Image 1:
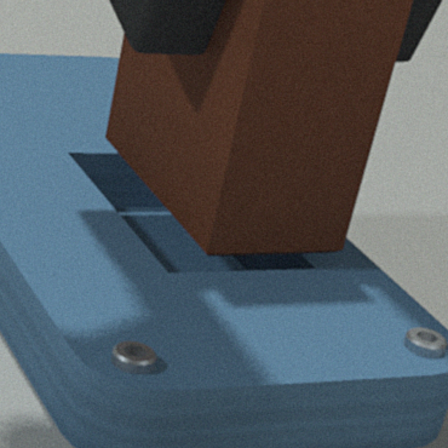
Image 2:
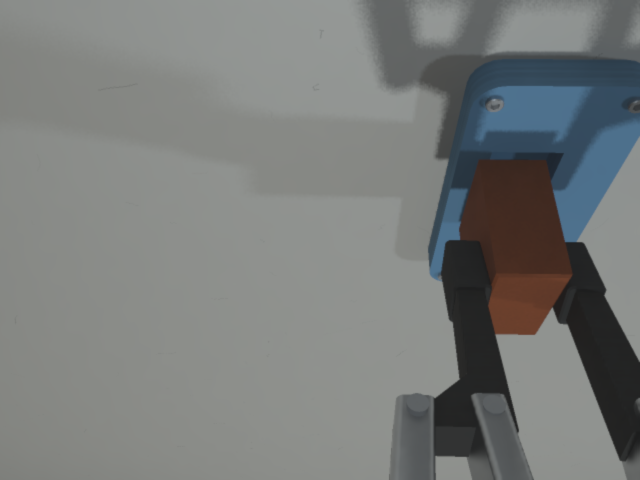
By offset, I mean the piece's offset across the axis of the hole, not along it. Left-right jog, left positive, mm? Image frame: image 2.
-4 mm

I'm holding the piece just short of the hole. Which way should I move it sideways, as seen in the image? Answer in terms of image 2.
Right.

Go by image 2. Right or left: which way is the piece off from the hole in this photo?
It's off to the left.
